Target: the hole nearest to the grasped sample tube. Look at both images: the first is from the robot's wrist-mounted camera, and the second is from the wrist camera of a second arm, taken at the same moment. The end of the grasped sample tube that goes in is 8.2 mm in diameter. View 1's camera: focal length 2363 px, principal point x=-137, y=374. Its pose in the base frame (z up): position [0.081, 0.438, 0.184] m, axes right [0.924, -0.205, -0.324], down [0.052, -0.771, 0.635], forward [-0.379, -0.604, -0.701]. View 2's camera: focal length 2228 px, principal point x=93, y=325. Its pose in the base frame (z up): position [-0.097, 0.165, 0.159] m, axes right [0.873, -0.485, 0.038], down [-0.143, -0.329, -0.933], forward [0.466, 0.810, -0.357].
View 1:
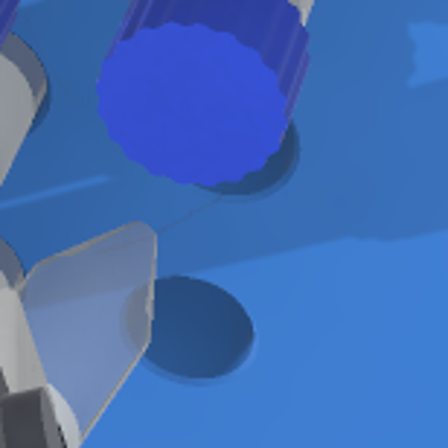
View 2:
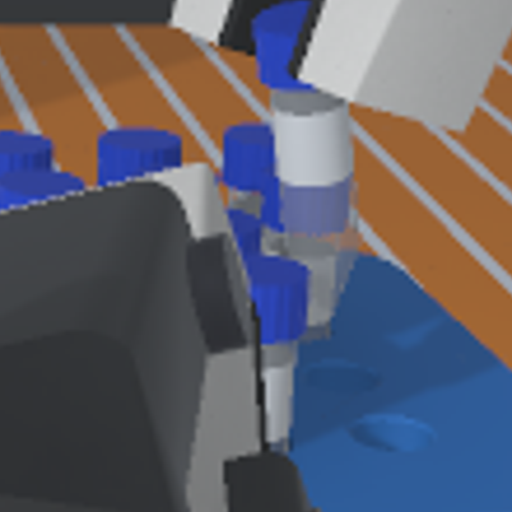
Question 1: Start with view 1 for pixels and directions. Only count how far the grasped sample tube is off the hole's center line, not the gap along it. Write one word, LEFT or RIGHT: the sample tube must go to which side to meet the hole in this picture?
RIGHT
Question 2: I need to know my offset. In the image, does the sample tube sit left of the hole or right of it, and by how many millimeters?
Left of it, 3 mm
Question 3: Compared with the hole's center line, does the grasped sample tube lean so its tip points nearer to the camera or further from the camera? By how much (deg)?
nearer, 7.2°
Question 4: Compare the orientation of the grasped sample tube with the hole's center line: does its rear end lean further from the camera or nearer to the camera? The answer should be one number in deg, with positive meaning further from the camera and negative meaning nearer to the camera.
7.2
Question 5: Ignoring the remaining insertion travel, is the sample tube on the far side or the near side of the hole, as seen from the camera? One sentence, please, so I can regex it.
It is on the far side.
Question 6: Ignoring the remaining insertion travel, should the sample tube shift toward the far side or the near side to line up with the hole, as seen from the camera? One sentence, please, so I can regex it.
It should shift toward the near side.
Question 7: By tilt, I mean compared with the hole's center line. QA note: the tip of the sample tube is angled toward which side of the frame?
Right
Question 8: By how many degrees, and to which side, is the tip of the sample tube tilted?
10.1° to the right
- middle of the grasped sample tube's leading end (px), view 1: x=142, y=234
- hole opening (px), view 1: x=224, y=141
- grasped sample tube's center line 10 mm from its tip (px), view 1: x=67, y=339
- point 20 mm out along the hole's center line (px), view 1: x=147, y=340
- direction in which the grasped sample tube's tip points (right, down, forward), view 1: [0.50, -0.64, 0.58]
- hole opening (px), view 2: x=341, y=376
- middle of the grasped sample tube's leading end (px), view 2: x=327, y=304
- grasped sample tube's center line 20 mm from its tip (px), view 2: x=313, y=142
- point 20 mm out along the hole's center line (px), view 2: x=355, y=210
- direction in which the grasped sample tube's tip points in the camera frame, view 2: [0.13, 0.87, 0.48]
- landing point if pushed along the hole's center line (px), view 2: x=321, y=382
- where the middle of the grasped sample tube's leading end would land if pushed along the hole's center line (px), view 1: x=177, y=146
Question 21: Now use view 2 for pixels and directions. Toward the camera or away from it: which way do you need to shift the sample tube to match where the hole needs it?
Away
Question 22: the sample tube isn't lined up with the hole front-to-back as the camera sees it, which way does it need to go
back, away from the camera
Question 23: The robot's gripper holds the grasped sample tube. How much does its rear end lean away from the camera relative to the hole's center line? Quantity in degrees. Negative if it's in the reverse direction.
-9.1
